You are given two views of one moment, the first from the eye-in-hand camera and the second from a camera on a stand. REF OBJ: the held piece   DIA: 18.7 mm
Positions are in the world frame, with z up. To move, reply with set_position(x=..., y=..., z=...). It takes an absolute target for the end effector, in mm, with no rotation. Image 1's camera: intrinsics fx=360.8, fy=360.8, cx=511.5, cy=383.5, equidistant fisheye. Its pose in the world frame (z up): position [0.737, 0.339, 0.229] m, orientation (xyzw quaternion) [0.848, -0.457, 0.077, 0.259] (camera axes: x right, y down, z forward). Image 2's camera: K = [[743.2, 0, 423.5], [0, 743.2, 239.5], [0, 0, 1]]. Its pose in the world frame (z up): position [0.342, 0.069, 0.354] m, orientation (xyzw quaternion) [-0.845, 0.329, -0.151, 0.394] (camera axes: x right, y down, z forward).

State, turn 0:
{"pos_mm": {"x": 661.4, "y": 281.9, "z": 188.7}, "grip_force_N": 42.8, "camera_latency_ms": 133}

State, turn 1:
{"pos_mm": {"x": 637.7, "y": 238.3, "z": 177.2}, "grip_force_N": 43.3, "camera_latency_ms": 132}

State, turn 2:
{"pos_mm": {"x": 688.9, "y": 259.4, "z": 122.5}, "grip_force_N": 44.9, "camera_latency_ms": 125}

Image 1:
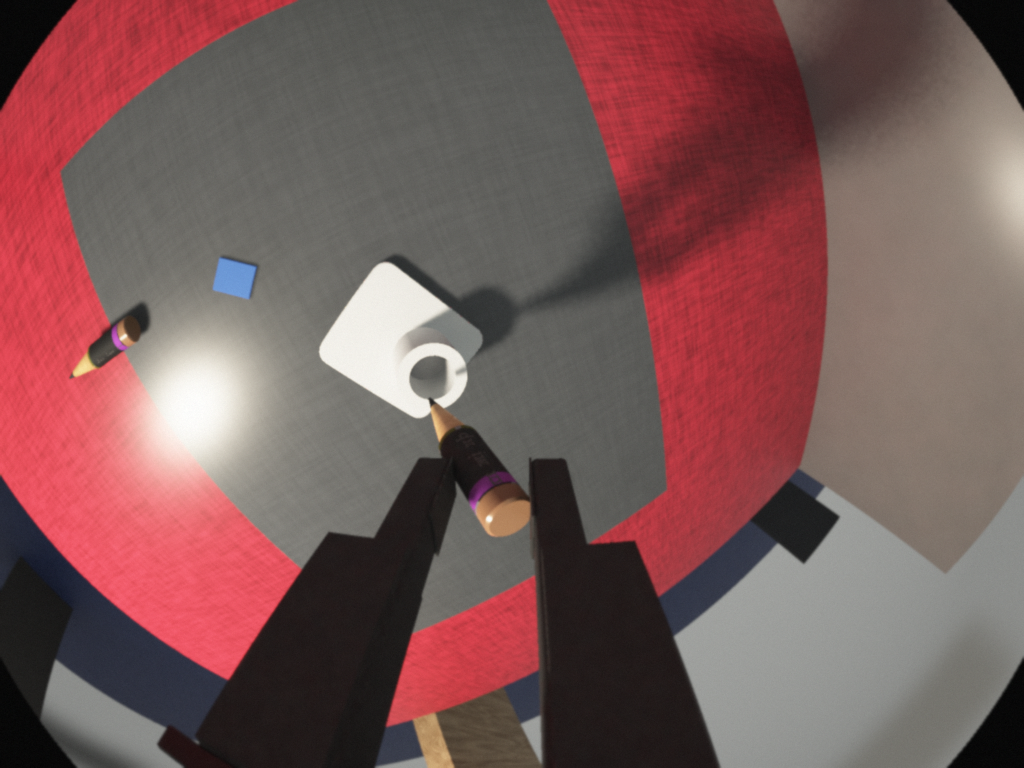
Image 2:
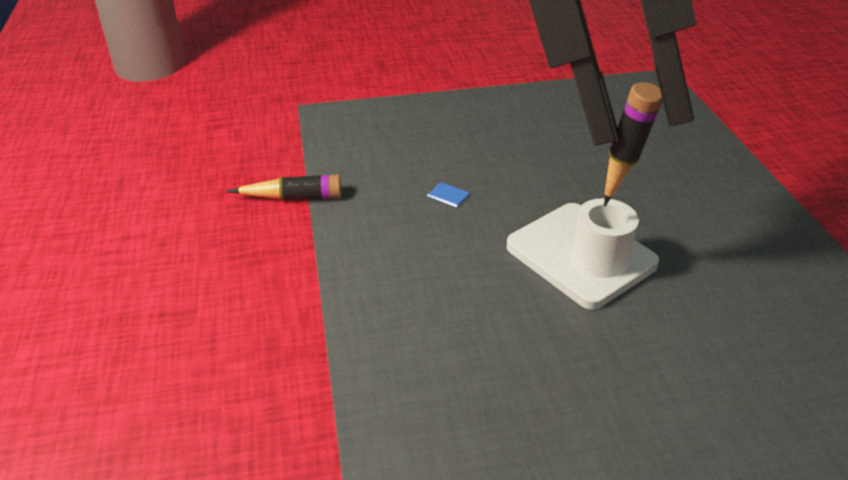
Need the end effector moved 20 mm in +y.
set_position(x=688.9, y=279.4, z=122.5)

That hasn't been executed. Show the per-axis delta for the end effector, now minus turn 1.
{"x": 51.2, "y": 21.1, "z": -54.7}

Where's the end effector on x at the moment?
688.9
